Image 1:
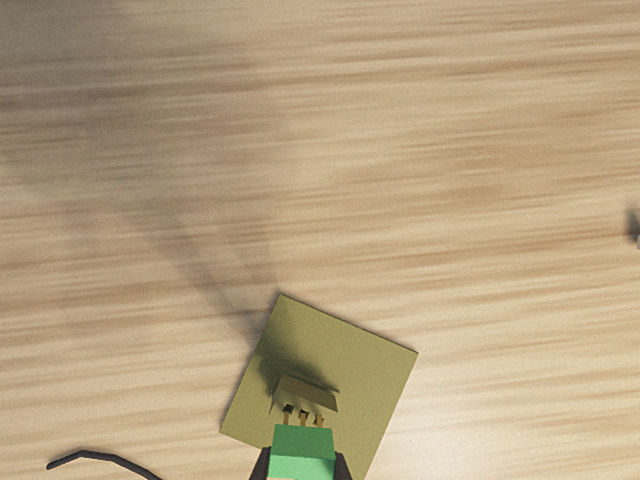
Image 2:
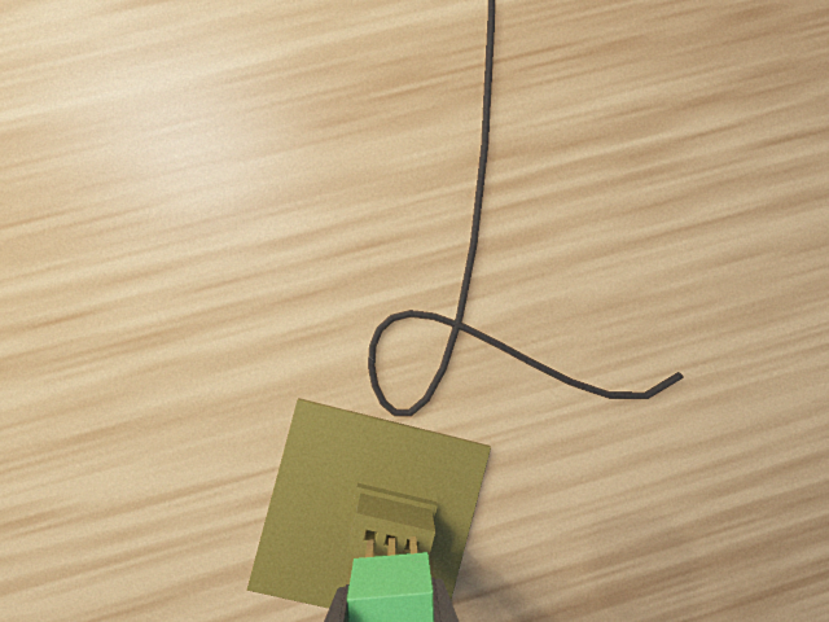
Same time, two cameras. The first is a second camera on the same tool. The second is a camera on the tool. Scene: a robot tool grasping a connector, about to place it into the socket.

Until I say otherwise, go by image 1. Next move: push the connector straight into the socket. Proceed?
Not yet. Turn the connector 17° clockwise, as seen from its tail end. Then push it straight in.
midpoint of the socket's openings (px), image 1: (303, 415)
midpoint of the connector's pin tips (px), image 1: (302, 415)
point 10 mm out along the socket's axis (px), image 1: (303, 428)
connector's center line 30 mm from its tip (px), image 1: (301, 461)
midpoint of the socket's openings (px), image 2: (391, 541)
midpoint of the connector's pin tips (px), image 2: (391, 541)
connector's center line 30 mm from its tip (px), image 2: (391, 601)
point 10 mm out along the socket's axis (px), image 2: (390, 558)
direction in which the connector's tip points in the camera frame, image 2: [-0.05, -0.01, 1.00]
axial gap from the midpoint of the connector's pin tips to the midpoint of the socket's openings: 0.2 mm
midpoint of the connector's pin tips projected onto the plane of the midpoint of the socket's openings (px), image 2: (391, 541)
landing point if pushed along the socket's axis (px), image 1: (302, 415)
